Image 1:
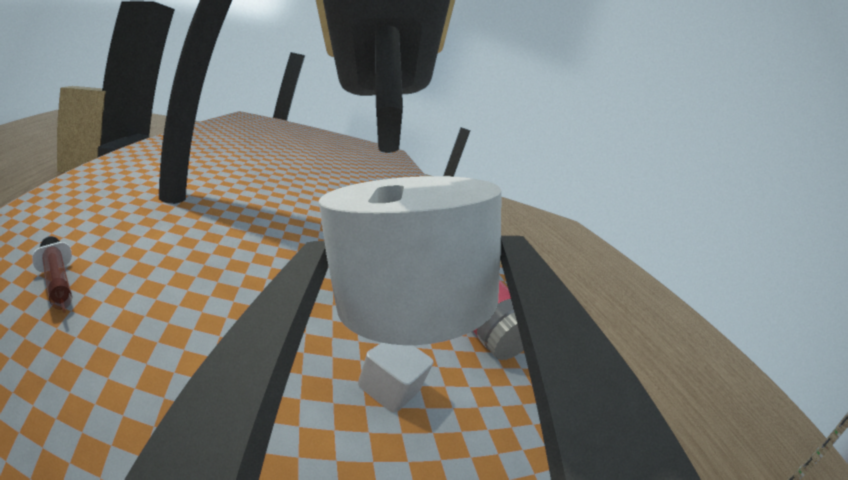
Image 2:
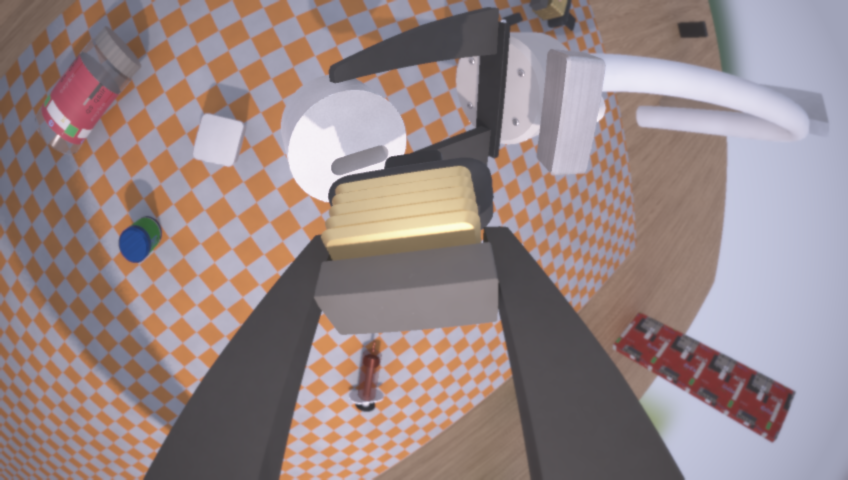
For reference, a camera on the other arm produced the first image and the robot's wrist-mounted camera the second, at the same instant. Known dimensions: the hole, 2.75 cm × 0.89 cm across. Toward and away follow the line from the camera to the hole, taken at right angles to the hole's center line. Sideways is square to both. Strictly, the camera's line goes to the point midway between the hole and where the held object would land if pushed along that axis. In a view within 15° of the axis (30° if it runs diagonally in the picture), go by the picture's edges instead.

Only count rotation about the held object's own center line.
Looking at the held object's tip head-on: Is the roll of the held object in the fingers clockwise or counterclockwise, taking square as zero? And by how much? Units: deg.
clockwise, 7 deg
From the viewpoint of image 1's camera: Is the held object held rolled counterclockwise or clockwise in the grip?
clockwise
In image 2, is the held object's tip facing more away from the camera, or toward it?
away
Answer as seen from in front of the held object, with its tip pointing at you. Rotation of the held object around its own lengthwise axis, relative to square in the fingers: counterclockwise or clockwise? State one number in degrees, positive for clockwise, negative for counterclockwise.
+7
